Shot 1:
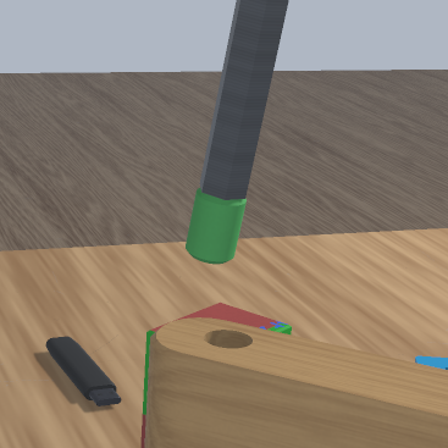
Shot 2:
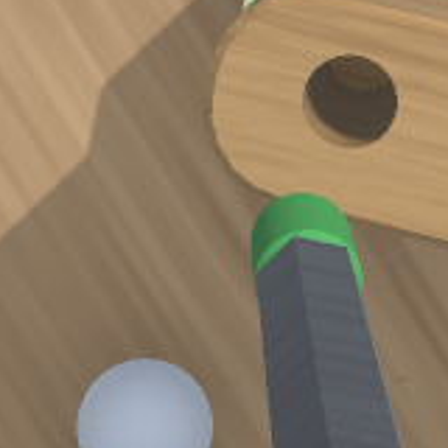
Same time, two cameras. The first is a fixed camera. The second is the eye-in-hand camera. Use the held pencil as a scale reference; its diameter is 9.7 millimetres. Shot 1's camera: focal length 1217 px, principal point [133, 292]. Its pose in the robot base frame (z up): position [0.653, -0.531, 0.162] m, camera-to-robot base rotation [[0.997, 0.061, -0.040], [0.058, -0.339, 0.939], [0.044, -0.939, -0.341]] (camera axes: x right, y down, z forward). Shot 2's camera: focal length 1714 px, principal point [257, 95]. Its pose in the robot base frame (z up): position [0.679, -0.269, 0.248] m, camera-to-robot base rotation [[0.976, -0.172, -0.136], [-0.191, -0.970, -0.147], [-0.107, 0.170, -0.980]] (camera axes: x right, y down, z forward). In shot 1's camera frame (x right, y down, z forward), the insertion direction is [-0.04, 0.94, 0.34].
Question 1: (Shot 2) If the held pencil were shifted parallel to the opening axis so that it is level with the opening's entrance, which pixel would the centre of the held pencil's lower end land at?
[316, 190]
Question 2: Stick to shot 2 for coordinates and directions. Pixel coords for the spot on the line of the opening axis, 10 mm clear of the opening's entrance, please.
[344, 119]
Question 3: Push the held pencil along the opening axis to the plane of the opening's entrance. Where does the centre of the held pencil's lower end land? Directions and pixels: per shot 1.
[202, 353]
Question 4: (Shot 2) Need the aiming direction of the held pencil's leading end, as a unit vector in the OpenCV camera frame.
[-0.03, -0.23, 0.97]
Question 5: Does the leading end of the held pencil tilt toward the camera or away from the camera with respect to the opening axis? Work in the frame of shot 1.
Away
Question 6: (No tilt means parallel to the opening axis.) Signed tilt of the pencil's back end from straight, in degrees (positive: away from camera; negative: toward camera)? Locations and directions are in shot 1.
-4.6°
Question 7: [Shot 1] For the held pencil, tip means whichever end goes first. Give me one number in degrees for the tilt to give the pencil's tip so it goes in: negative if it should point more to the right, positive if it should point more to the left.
-7.4°
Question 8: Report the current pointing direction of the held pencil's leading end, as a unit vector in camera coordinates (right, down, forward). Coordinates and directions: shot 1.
[-0.16, 0.89, 0.42]
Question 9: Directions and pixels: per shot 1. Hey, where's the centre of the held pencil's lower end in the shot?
[208, 255]
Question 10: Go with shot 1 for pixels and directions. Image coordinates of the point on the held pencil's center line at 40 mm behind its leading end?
[251, 53]
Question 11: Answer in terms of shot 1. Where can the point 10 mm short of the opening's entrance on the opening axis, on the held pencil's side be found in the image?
[231, 293]
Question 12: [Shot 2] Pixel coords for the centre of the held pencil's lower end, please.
[300, 238]
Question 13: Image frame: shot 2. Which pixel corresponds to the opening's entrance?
[349, 102]
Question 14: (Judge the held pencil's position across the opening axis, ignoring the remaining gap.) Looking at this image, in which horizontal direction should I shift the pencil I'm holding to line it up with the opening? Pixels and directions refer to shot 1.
To the right.
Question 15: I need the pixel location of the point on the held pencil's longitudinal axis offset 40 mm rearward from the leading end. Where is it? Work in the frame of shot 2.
[331, 407]
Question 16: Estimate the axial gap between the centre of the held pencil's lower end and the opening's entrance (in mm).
20.6 mm
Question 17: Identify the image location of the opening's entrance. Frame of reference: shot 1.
[228, 338]
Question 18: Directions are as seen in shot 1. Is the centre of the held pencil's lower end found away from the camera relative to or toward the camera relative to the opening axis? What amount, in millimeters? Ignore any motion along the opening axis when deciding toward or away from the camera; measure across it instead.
Toward, 9.0 mm
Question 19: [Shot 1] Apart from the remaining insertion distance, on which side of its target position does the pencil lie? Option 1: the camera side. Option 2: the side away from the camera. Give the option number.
1
